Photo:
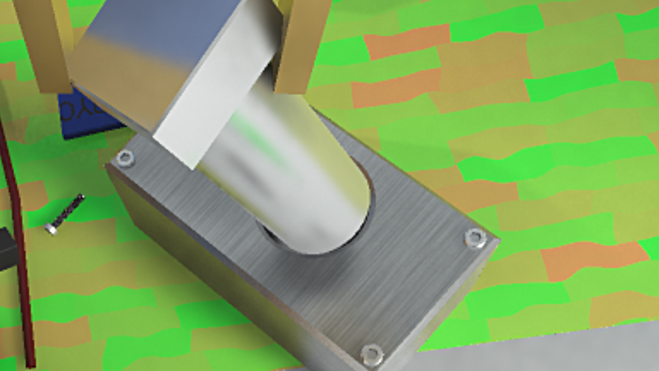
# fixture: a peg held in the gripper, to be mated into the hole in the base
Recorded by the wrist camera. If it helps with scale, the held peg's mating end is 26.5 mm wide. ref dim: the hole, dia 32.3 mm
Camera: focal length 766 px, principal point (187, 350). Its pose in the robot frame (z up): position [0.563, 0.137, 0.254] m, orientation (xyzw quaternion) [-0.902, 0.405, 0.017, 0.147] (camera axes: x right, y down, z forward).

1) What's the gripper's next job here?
Swing the peg's top 22.9 deg to the right, pivoting on its leading end. Move the peg 2.9 mm to the left and 11.0 mm further from the camera. Then slide it straight in.
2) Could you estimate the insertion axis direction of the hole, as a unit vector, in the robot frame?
[0.00, 0.00, -1.00]
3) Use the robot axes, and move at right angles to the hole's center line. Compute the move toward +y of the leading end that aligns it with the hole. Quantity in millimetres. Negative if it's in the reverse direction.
9.1
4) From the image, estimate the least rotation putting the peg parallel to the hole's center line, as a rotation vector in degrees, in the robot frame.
[18, 15, 0]
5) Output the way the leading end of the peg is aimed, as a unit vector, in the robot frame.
[0.25, -0.30, -0.92]
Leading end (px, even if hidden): (323, 209)
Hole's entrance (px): (313, 201)
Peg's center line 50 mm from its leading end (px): (233, 116)
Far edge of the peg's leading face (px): (324, 170)
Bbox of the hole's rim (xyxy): [257, 150, 370, 253]
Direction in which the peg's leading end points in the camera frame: [0.52, 0.24, 0.82]
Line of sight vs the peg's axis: 32.7 deg
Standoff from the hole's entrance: 18.3 mm
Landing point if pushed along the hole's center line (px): (322, 236)
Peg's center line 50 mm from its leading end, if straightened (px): (328, 102)
